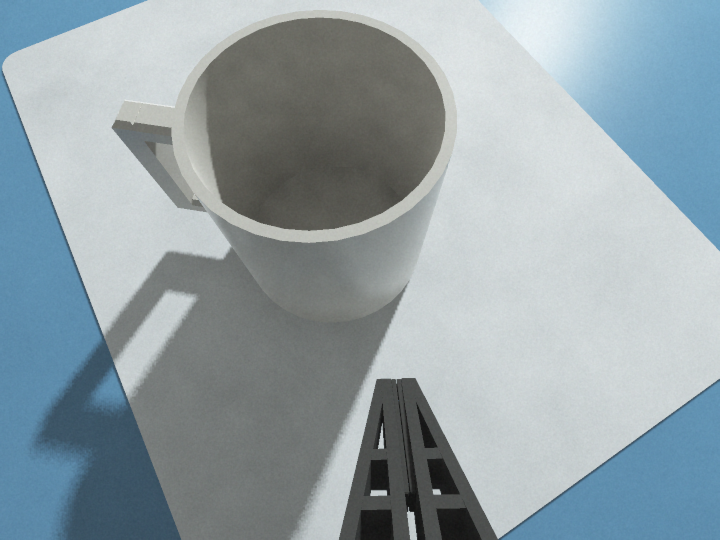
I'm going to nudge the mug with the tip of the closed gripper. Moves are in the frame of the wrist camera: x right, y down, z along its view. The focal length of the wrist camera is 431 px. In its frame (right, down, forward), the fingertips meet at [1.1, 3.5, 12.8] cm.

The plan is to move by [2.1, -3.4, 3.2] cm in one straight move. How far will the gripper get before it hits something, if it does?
All the way

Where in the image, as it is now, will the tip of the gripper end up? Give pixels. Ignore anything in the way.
[445, 273]

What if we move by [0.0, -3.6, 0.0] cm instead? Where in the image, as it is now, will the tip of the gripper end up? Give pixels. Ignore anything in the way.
[395, 264]

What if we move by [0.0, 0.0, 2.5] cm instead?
[389, 368]

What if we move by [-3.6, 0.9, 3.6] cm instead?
[292, 384]

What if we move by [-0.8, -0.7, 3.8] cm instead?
[367, 341]

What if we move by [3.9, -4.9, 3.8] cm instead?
[488, 233]

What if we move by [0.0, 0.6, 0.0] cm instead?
[395, 406]

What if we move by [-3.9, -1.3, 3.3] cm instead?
[282, 327]
